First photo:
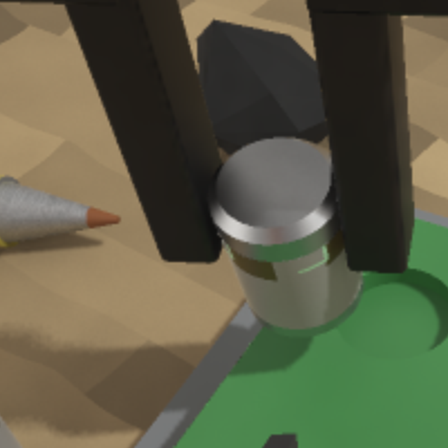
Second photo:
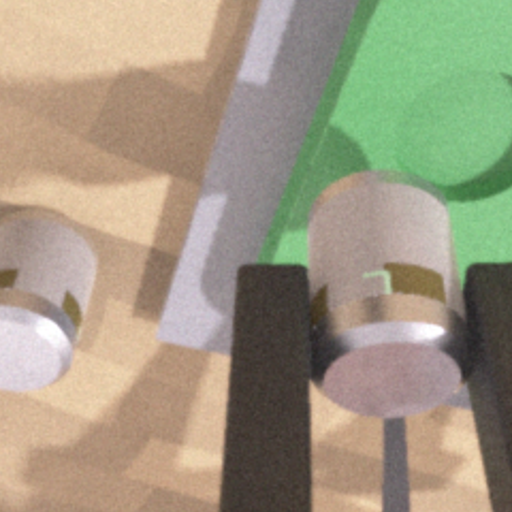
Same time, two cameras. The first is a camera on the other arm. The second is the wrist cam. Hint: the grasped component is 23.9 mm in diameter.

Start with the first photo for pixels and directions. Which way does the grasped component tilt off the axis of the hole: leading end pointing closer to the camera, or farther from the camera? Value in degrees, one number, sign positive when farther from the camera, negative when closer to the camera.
8.4

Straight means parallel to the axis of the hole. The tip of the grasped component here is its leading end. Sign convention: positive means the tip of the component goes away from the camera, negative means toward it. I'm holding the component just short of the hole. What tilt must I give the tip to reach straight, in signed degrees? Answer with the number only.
-8.4

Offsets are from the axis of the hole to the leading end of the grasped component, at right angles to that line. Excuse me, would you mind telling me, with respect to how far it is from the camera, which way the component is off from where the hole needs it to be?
Too near the camera

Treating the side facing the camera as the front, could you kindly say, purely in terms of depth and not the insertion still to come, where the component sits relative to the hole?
In front of it

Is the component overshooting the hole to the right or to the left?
left

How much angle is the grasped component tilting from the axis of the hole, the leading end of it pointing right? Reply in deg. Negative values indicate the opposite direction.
2.3

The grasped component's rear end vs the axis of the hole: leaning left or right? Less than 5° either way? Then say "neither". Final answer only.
neither
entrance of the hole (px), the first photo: (396, 311)
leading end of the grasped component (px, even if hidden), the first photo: (307, 292)
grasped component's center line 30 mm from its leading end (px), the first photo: (278, 197)
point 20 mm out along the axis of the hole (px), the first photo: (389, 246)
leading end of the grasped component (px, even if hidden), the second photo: (377, 213)
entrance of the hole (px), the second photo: (470, 140)
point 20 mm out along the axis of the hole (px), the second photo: (489, 207)
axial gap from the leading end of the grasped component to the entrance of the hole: 12 mm
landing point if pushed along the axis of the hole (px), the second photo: (372, 172)
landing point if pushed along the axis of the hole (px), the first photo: (315, 330)

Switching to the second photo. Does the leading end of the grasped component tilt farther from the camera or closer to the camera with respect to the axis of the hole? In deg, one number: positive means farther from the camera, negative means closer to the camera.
-8.5
